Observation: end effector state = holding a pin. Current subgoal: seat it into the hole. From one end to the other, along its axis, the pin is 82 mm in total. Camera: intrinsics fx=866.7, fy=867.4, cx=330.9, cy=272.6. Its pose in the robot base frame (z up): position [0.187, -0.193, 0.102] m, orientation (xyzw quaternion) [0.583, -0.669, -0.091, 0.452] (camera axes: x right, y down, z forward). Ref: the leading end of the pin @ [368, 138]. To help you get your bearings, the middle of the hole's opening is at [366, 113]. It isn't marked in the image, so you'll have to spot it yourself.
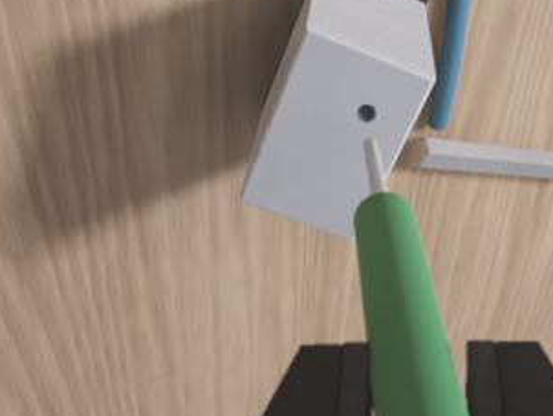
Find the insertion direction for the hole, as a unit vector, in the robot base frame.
[-0.19, -0.54, -0.82]
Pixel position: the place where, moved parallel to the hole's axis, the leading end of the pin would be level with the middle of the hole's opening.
[369, 115]
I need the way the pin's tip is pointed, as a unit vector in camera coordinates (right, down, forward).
[-0.02, -0.46, 0.89]
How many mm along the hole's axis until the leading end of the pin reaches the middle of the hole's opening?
8.2 mm
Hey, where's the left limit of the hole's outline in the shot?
[356, 113]
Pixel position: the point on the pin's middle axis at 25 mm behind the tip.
[380, 203]
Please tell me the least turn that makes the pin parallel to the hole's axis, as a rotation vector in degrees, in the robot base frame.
[-3, -5, 4]
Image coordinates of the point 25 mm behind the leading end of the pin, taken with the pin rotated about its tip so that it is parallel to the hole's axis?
[367, 223]
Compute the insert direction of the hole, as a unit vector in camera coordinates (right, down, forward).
[0.04, -0.56, 0.83]
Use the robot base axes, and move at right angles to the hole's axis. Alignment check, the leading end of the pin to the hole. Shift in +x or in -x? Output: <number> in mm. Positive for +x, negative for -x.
0.3
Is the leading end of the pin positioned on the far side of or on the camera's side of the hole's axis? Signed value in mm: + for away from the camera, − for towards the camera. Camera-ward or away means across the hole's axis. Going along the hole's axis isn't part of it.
0.4
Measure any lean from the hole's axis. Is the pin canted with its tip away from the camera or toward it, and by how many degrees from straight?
Tip away from the camera, 6.6°
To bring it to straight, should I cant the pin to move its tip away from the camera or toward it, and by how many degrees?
Tip toward the camera, 6.6°
